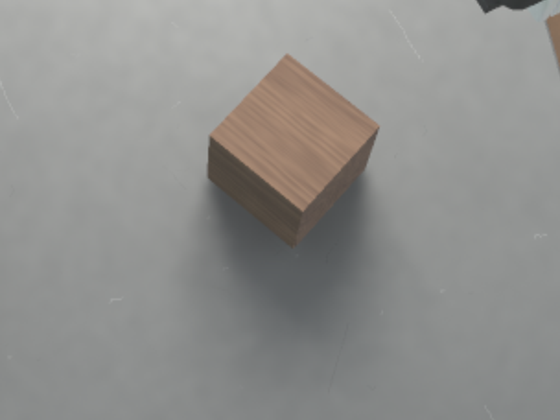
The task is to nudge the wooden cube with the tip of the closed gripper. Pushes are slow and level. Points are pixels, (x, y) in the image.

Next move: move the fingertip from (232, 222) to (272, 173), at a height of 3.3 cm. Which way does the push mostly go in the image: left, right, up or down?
up

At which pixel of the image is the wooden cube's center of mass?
(290, 152)

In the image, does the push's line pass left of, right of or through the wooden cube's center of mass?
Through it

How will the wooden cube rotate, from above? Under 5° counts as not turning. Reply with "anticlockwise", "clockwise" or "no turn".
no turn
